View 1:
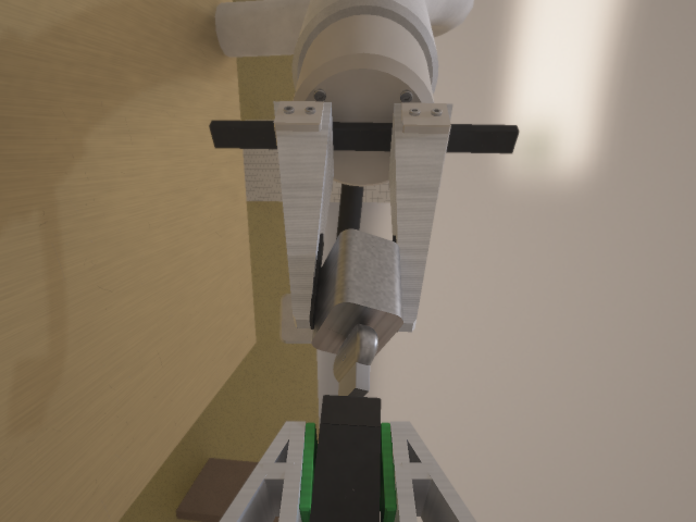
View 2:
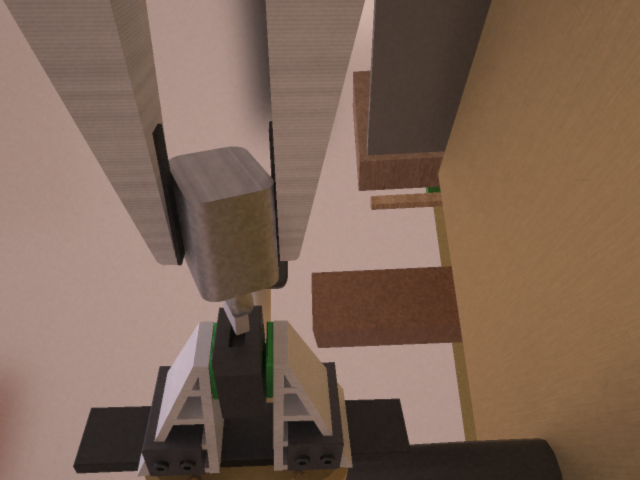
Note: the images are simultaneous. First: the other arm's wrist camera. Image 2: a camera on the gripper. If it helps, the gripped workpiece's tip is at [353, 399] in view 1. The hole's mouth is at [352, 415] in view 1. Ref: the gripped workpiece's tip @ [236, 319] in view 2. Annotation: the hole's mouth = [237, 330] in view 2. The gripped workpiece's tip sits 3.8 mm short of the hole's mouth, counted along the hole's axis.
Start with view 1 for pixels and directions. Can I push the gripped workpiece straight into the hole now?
No. Twist the gripped workpiece 22° clockwise, as seen from its tail end. Then slide it straight in.

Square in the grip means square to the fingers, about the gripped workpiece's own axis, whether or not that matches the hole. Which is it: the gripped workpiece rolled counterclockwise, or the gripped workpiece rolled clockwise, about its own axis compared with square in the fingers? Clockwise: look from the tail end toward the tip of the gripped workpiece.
Counterclockwise
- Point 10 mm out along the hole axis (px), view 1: [354, 375]
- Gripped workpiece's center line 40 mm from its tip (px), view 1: [358, 271]
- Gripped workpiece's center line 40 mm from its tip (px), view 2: [220, 187]
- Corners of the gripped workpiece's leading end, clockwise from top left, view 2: [224, 309], [236, 305], [249, 331], [236, 335]
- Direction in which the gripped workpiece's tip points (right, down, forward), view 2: [-0.01, 0.83, 0.56]
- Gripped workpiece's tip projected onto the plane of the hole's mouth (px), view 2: [237, 330]
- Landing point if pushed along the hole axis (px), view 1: [352, 415]
